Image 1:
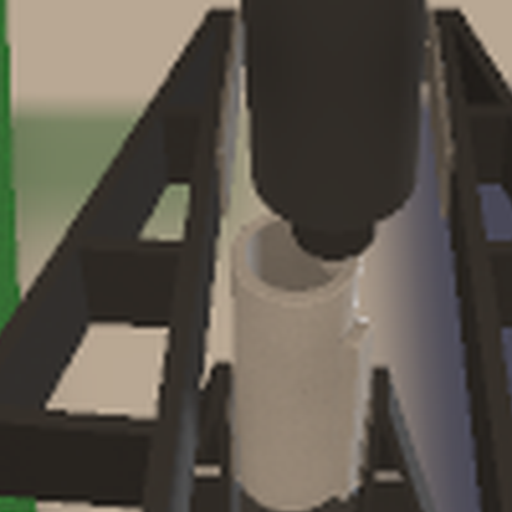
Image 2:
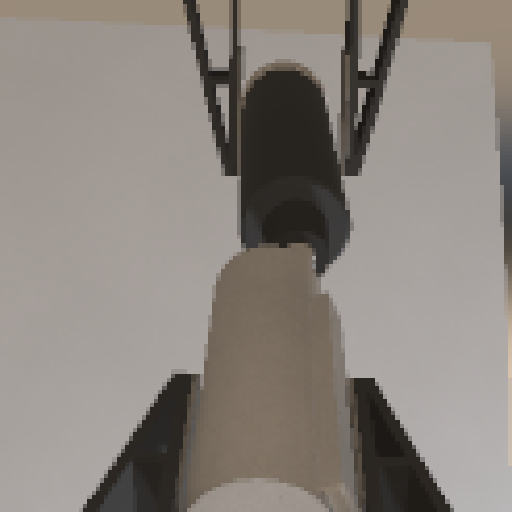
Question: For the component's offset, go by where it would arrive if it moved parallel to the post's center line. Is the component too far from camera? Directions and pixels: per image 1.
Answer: Yes
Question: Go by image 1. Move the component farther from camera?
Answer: No
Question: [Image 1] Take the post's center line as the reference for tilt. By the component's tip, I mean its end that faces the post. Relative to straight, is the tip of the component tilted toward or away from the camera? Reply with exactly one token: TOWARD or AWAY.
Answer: AWAY
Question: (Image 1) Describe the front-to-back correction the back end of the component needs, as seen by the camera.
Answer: Leaning away from the camera
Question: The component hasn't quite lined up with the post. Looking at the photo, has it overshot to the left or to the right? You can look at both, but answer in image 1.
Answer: It has overshot to the left.
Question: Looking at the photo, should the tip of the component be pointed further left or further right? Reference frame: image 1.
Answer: It should be pointed further left.
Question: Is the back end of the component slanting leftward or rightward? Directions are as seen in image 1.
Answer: It slants leftward.
